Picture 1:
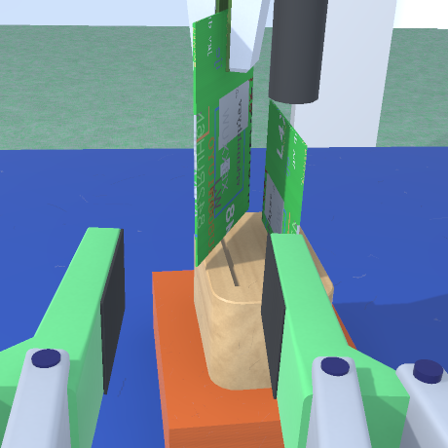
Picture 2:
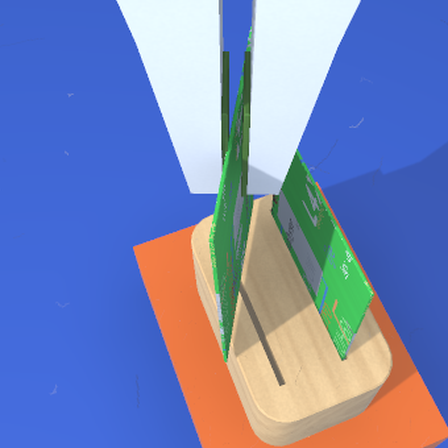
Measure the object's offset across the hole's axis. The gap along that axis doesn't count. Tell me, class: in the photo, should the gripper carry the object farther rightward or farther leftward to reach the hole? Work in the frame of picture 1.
It should carry it farther rightward.

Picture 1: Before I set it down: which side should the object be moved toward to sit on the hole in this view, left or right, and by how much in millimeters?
Right, 1 millimeter

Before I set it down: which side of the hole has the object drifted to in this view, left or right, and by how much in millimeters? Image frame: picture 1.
Left, 1 millimeter

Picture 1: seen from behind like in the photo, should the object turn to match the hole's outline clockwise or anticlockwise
anticlockwise

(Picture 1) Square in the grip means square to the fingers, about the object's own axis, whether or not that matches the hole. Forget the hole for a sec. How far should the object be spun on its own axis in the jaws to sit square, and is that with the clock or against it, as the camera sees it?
8 degrees against the clock

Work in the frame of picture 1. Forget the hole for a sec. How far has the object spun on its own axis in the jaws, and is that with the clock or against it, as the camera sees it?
8 degrees with the clock

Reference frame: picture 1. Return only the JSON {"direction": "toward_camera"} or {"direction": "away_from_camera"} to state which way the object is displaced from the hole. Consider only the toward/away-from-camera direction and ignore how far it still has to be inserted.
{"direction": "away_from_camera"}
